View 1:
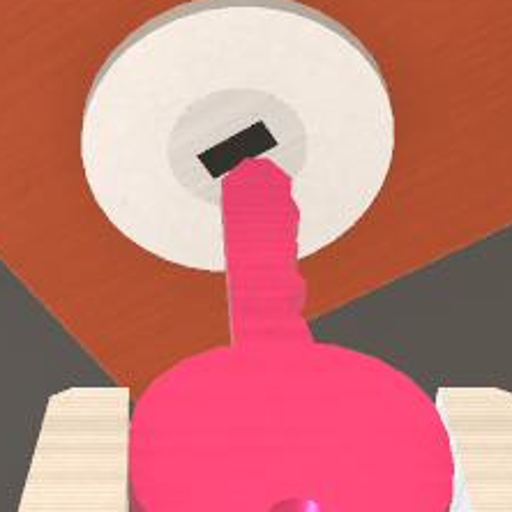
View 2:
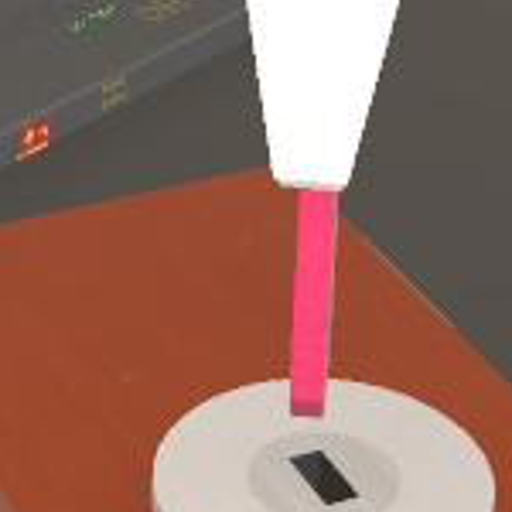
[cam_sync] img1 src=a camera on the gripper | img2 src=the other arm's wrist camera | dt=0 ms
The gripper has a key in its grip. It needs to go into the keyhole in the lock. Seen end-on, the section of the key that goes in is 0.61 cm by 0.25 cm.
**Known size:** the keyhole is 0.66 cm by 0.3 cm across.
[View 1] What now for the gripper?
Turn the key 33° counterclockwise, as seen from its rear end. Move the key 1.5 mm left and 1.6 mm to the far side. Then guide it straight in.
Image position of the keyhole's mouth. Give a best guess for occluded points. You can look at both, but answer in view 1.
[237, 149]
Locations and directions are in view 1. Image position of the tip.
[256, 170]
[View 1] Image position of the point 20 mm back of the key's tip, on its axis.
[272, 327]
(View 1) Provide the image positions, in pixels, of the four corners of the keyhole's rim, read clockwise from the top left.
[195, 155], [261, 119], [279, 144], [214, 179]
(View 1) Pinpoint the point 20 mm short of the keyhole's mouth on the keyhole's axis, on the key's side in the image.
[247, 299]
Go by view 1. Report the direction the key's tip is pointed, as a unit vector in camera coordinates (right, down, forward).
[-0.02, -0.73, 0.68]
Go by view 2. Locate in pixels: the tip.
[307, 410]
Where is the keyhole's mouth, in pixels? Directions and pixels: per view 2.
[323, 477]
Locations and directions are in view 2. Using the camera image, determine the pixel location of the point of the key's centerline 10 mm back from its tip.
[314, 302]
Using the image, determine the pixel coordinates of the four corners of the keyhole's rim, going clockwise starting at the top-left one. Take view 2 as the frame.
[287, 458], [320, 449], [360, 496], [326, 506]
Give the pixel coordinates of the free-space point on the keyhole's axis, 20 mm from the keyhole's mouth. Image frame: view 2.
[340, 263]
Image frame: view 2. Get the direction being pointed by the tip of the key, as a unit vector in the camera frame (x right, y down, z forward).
[-0.02, 0.81, 0.59]
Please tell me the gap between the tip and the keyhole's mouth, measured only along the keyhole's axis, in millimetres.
5.5
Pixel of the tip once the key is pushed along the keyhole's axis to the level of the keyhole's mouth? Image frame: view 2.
[303, 465]
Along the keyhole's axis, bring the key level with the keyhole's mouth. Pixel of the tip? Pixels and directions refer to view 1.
[253, 133]
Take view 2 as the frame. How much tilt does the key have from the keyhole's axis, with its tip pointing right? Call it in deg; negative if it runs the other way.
+1
